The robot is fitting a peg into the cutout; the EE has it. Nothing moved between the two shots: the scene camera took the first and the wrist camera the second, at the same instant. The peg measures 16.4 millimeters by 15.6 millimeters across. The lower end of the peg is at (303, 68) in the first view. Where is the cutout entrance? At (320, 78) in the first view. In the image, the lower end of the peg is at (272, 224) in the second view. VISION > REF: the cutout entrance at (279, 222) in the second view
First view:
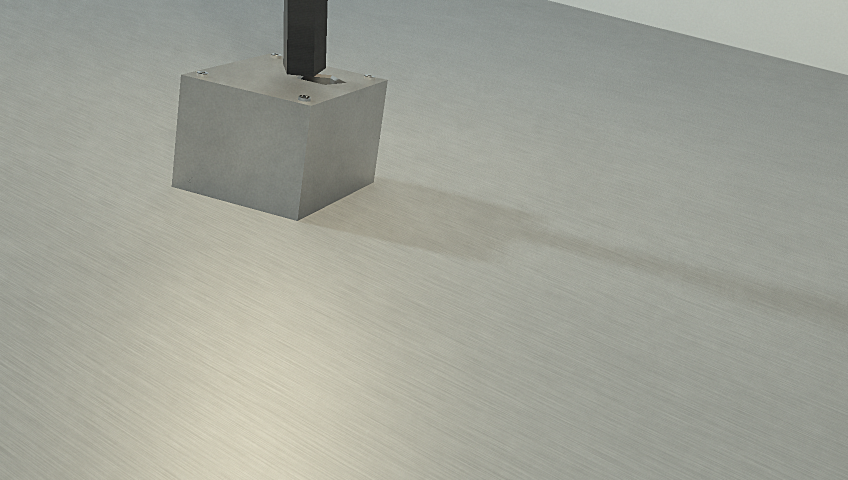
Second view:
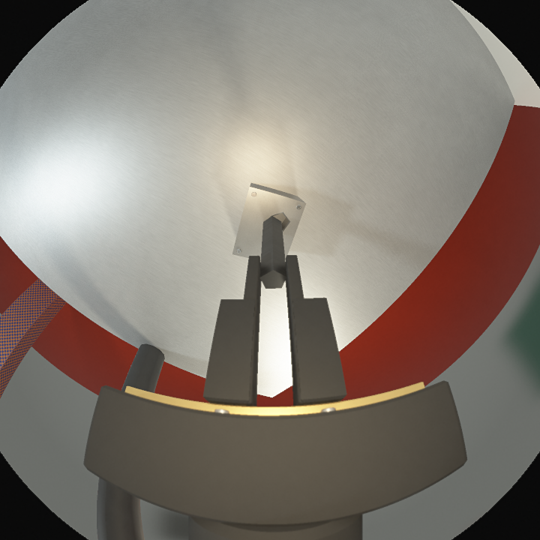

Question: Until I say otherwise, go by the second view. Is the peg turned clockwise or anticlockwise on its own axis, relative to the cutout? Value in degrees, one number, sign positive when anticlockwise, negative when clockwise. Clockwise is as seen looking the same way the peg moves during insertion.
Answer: 18
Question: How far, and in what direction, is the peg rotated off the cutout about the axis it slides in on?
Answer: 18 degrees counterclockwise
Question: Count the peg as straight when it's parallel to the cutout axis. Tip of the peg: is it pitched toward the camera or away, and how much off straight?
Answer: Toward, 10°
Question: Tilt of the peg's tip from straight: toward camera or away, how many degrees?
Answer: Toward, 10°
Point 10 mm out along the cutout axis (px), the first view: (323, 52)
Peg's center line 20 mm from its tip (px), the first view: (304, 18)
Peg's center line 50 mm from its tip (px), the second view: (273, 257)
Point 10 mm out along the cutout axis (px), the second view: (280, 225)
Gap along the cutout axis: 3.0 mm
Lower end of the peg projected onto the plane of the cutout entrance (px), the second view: (272, 223)
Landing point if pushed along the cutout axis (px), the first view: (302, 76)
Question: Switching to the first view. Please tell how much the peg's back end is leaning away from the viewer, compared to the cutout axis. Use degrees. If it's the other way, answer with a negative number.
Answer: -10
